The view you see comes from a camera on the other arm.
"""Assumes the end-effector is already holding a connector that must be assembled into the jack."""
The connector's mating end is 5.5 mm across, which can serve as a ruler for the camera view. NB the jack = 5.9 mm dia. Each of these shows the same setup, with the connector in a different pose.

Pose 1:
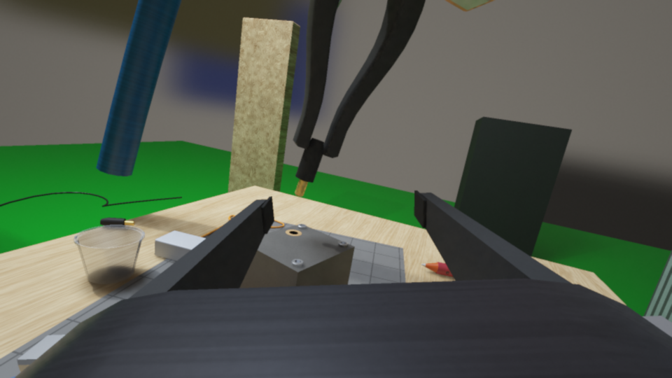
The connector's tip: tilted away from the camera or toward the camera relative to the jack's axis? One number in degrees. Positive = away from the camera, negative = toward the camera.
-1.9
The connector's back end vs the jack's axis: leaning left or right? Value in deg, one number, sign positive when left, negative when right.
-11.1
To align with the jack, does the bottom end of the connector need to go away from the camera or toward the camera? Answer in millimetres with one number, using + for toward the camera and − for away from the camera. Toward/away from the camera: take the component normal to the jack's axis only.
-2.6
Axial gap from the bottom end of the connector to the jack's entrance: 25.6 mm

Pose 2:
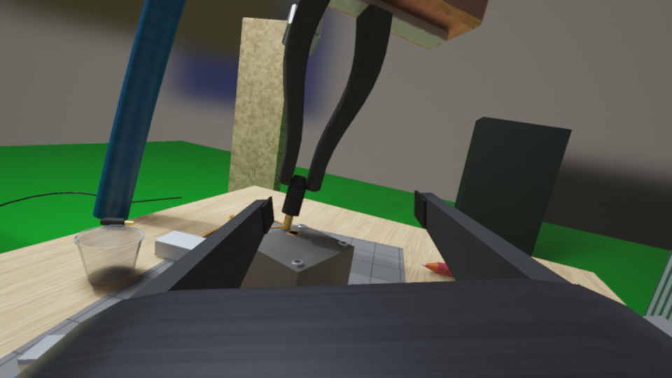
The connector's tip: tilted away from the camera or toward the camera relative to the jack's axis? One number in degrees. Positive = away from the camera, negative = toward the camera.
-7.0
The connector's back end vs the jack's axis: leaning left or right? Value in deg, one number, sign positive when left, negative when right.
-7.4
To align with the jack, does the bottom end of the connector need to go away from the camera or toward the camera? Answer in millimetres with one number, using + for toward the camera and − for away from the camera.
2.2
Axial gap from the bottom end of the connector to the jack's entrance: 0.5 mm

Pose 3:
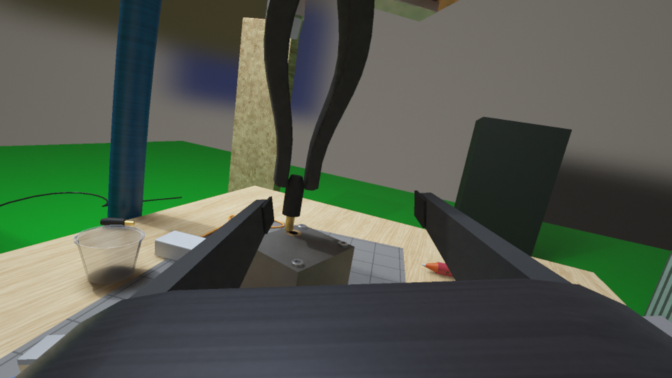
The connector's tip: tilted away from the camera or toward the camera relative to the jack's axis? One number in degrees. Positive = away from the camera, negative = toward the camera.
-2.0
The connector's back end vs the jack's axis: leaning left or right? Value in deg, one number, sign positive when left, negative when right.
-0.7
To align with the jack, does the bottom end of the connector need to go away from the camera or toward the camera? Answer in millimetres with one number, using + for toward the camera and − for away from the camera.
0.5
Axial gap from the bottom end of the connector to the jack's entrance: 0.8 mm

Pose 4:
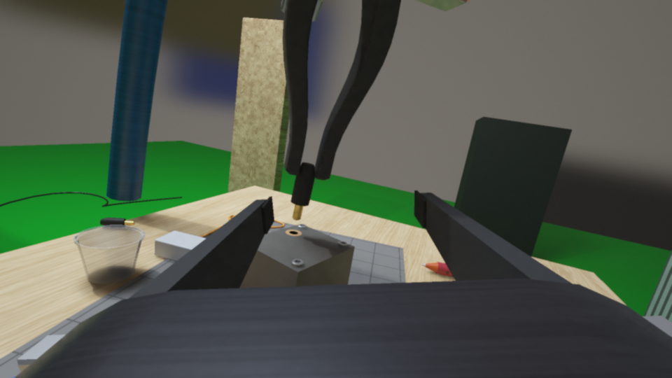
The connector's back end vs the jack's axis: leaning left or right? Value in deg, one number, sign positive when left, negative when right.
-4.2
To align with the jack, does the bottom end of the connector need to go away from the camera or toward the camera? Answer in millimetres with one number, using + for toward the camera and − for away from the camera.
-2.3
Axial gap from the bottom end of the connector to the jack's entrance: 10.0 mm

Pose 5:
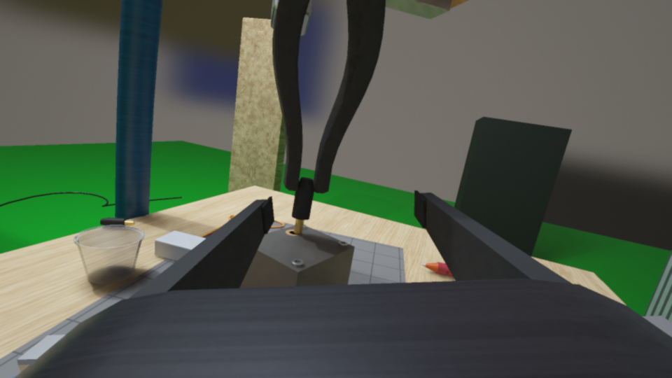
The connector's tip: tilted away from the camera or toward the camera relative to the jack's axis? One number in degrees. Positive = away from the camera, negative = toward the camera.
-2.2
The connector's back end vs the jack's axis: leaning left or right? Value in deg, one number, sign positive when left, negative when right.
-1.5
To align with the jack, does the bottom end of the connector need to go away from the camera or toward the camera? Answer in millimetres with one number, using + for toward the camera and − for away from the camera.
-1.0
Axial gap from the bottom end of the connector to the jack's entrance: 0.2 mm

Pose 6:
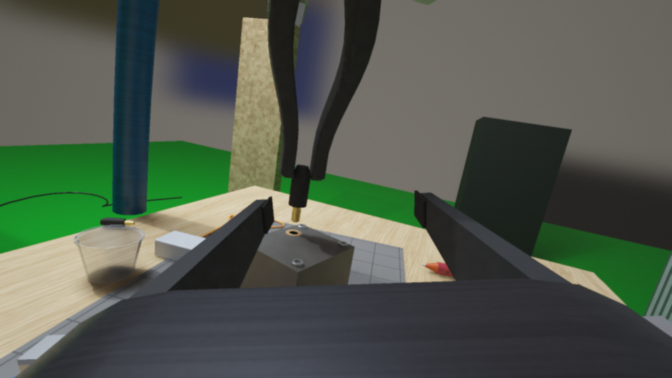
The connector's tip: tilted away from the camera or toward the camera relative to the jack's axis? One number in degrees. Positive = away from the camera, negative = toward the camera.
0.0
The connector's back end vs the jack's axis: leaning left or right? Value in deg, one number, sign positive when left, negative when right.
0.0
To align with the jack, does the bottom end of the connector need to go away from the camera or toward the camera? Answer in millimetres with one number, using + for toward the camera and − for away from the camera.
0.0
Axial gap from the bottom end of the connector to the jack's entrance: 7.7 mm
